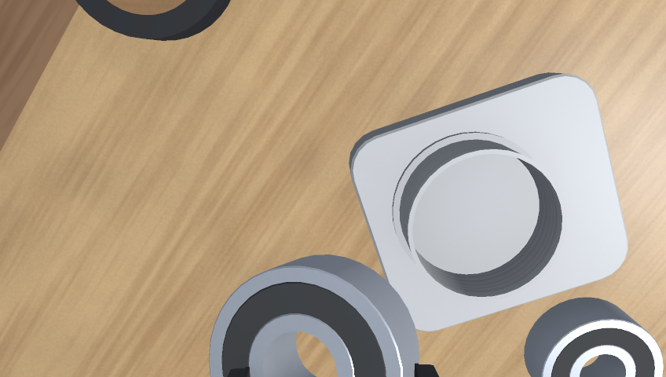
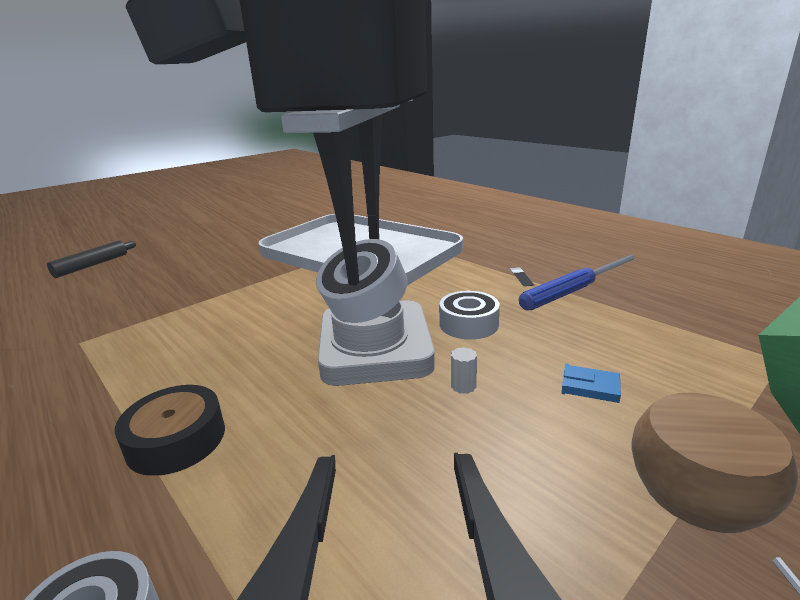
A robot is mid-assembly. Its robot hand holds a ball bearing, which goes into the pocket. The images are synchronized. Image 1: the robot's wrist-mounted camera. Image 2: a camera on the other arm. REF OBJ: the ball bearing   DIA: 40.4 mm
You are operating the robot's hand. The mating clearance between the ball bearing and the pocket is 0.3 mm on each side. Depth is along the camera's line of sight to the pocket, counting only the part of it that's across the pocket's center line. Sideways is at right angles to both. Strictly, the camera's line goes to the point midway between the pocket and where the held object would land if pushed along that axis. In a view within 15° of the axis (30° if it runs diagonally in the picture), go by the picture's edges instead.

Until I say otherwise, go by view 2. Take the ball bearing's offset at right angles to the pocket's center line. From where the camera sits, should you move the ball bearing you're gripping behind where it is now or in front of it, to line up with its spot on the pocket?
Behind

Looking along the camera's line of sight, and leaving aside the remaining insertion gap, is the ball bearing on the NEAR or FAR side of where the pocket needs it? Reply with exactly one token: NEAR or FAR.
NEAR

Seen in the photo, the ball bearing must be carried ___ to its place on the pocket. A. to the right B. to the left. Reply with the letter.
B

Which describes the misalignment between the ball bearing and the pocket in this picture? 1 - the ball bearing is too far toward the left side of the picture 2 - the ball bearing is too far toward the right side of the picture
2

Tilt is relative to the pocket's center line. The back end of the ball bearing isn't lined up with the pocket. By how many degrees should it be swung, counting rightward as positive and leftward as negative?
+18°

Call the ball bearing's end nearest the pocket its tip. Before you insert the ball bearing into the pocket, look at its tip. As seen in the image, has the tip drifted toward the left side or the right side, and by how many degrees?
The right side, 18 degrees

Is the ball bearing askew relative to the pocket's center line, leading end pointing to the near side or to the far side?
far side

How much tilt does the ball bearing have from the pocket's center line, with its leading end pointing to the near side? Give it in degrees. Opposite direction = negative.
-16
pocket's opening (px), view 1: [487, 227]
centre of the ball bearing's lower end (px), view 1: [328, 345]
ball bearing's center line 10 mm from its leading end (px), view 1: [311, 360]
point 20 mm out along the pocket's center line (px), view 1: [512, 254]
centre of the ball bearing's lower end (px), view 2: [368, 291]
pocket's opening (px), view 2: [367, 308]
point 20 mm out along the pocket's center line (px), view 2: [364, 277]
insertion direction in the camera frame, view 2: [0.05, 0.90, 0.43]
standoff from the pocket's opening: 3.28 cm
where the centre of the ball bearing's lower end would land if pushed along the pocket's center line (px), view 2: [372, 348]
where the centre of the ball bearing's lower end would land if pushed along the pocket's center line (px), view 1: [327, 284]
